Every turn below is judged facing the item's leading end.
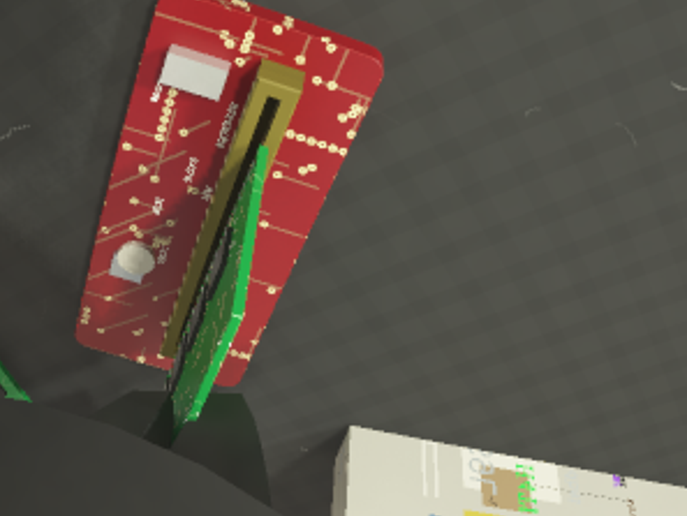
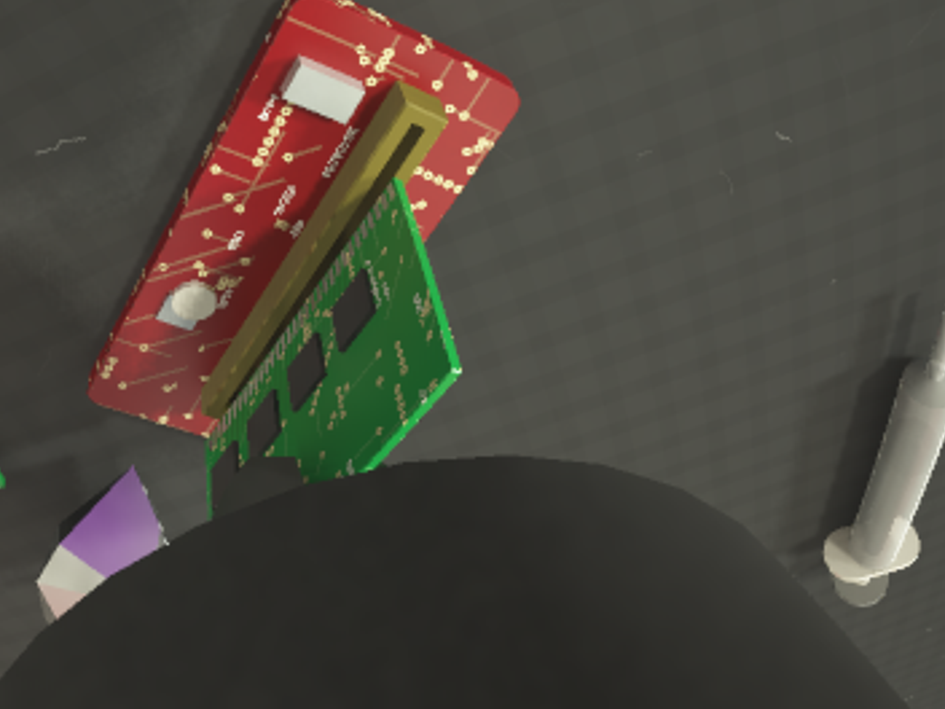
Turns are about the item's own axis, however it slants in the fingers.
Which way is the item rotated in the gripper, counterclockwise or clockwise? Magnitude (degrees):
Counterclockwise, 23 deg
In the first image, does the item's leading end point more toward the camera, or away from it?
Away
